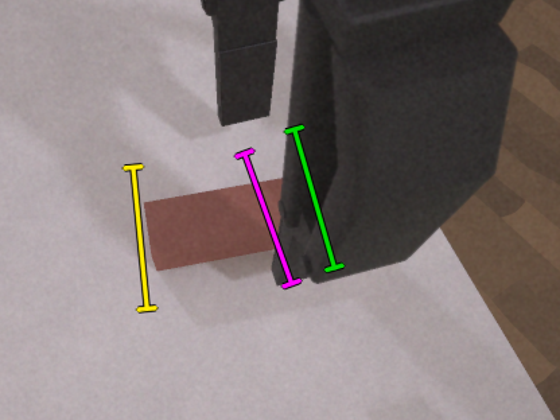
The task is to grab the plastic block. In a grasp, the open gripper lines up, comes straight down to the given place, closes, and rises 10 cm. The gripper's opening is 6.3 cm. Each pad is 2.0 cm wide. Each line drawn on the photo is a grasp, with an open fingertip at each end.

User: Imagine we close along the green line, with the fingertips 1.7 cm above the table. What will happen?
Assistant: The fingers miss it, and close on air.
